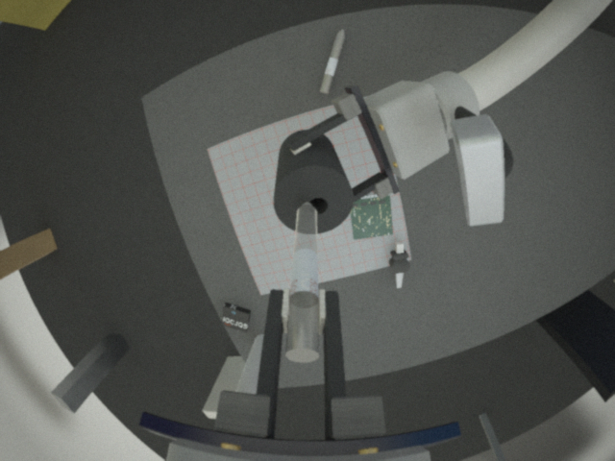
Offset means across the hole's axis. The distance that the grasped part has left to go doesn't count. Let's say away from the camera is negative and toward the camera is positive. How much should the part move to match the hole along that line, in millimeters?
-3.1 mm

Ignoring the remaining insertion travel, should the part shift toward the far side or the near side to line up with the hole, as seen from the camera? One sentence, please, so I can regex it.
It should shift toward the far side.

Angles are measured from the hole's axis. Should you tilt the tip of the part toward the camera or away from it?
toward

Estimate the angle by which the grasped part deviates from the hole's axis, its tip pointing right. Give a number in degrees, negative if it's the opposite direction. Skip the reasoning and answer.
4

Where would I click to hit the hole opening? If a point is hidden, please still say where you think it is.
(318, 206)

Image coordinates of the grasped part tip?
(307, 203)

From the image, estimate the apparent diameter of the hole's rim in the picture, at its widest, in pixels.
20 px

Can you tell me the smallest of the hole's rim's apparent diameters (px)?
17 px

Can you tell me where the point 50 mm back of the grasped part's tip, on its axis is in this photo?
(305, 252)

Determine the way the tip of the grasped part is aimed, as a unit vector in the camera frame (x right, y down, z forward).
[0.02, -0.59, 0.80]

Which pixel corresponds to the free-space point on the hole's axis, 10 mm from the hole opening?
(319, 214)

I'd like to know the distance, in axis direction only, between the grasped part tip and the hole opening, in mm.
0.3 mm

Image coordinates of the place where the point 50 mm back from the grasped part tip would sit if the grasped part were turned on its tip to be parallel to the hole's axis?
(312, 254)

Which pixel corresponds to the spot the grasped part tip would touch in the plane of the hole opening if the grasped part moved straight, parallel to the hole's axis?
(307, 203)
